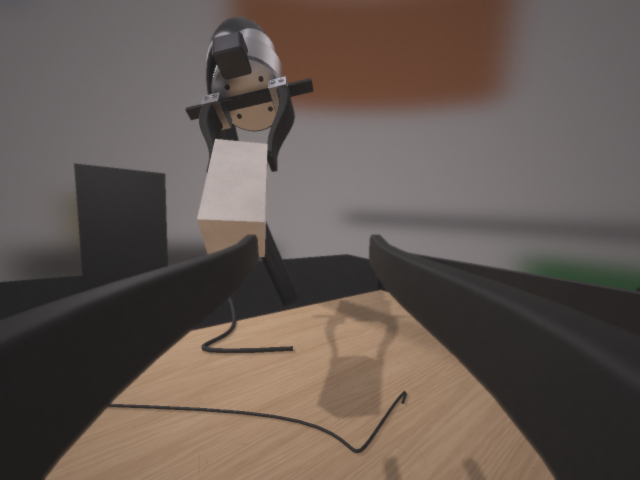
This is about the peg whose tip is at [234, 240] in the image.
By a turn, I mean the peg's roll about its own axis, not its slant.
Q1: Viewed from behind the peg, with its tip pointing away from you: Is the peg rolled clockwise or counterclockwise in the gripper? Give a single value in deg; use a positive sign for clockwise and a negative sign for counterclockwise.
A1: -19.0

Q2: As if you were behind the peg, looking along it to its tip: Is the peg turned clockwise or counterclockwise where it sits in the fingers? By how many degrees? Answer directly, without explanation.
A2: Counterclockwise, 19.0°

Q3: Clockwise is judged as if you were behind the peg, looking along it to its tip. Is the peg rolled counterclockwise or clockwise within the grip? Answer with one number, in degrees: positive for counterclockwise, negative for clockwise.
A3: 19.0

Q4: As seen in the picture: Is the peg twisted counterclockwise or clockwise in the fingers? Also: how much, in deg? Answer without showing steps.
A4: Clockwise, 19.0°

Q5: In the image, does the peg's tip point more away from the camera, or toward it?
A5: Toward
